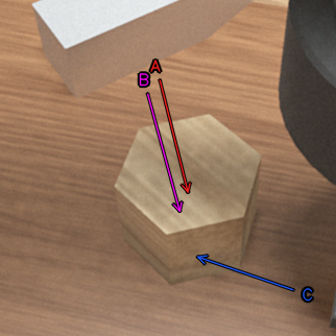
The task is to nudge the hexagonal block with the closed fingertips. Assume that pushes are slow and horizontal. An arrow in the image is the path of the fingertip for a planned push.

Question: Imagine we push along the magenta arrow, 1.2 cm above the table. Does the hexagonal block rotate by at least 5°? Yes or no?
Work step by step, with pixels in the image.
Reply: The push goes from (147, 93) to (179, 211).
In the image, it goes mostly down.
The center of mass is at (190, 199). Projected to the push's height, it's at (190, 209).
The push's line passes left of the center of mass.
Pushing down, left of the center of mass, turns it counterclockwise.
Answer: Yes
